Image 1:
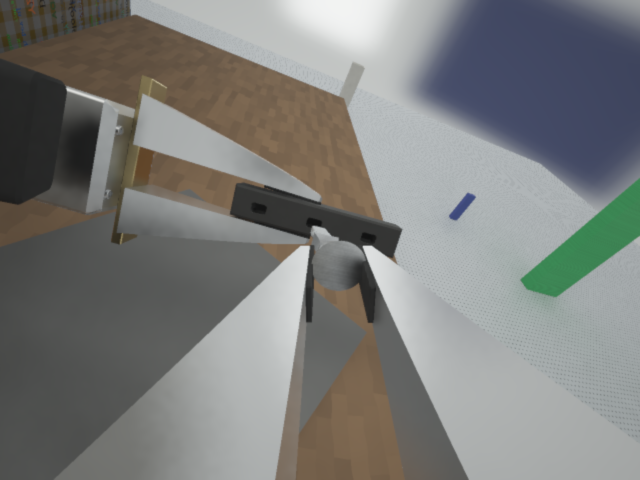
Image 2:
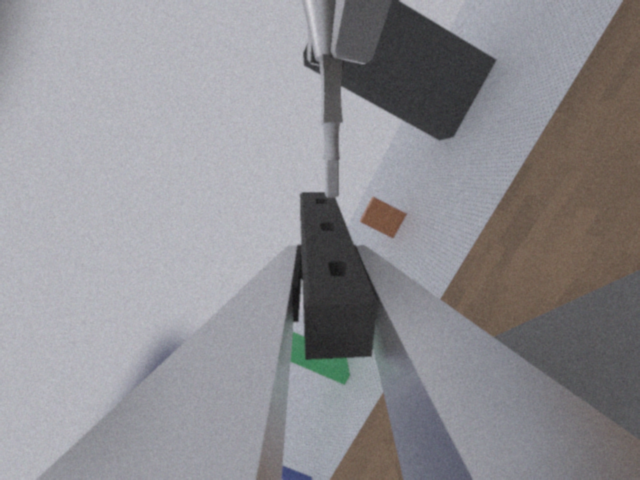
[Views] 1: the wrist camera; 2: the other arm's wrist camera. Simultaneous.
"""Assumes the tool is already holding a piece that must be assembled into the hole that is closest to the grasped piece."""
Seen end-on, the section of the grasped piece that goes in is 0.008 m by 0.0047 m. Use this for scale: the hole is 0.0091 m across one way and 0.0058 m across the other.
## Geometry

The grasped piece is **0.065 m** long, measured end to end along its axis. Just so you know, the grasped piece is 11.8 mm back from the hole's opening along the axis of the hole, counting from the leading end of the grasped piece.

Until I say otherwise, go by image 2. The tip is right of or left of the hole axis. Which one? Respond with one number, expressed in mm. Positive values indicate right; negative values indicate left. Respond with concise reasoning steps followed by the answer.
Tip at (331, 195), hole at (328, 226)
Gap along the axis ≈ 11.8 mm
Pushed straight in, it lands at (331, 223)
Its miss has a component of 3.0 px right
Scale that way ≈ 2.48 px/mm
Offset = 3.0 / 2.48 = 1.2 mm
So: 1.2
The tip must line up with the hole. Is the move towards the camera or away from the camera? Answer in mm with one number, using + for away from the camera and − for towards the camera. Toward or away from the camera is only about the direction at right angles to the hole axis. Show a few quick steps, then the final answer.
Tip at (331, 195), hole at (328, 226)
Gap along the axis ≈ 11.8 mm
Pushed straight in, it lands at (331, 223)
Its miss has a component of 2.9 px away from the camera
Scale that way ≈ 0.91 px/mm
Offset = 2.9 / 0.91 = 3.2 mm
So: -3.2
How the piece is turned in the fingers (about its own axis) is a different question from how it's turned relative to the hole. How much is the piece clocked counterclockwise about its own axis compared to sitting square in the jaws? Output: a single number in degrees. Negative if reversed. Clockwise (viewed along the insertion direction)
-15
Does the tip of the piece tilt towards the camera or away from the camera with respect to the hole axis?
towards
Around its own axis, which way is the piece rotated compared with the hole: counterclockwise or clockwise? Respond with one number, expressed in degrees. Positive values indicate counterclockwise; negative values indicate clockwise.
1
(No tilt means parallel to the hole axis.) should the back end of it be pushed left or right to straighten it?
right
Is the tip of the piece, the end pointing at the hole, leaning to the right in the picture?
Yes
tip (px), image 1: (318, 231)
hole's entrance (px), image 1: (314, 223)
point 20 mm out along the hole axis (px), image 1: (313, 229)
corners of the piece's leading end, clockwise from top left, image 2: (324, 194), (336, 194), (339, 197), (326, 197)
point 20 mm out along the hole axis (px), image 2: (329, 176)
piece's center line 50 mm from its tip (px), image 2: (330, 50)
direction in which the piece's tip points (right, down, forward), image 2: [0.02, 0.95, 0.30]
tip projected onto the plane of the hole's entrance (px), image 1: (318, 227)
